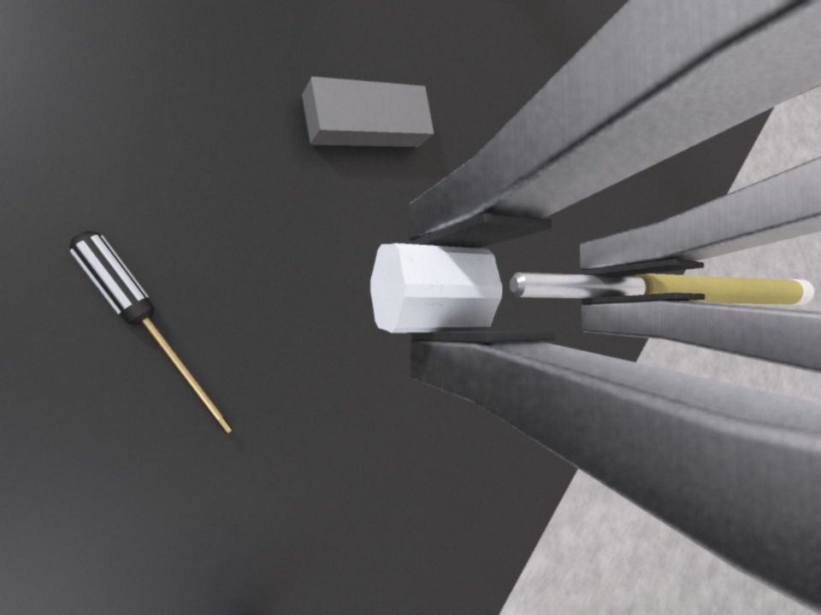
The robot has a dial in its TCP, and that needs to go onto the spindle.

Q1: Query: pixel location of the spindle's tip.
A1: (513, 284)
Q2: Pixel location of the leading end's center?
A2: (478, 289)
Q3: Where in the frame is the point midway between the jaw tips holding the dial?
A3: (438, 290)
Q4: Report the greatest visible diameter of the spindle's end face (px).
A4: 15 px
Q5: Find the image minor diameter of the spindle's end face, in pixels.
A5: 9 px
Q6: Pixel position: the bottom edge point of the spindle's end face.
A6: (513, 292)
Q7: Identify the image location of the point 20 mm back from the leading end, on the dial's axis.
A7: (393, 287)
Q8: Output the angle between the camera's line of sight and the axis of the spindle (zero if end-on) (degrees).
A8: 55 deg
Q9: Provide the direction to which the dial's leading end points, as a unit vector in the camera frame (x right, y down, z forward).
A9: [0.91, 0.00, 0.41]
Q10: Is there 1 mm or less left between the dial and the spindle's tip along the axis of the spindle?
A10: no
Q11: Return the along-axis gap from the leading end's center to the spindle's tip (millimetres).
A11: 28.3 mm
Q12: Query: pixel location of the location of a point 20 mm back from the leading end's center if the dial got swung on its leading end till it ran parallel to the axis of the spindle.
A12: (393, 287)
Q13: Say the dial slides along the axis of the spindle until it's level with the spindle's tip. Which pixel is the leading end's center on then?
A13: (579, 291)
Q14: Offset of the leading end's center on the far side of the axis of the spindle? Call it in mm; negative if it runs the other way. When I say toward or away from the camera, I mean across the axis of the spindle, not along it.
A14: -26.9
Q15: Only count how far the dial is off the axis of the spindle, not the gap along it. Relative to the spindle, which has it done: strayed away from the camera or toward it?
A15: toward
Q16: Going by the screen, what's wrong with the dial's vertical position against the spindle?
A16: It's low
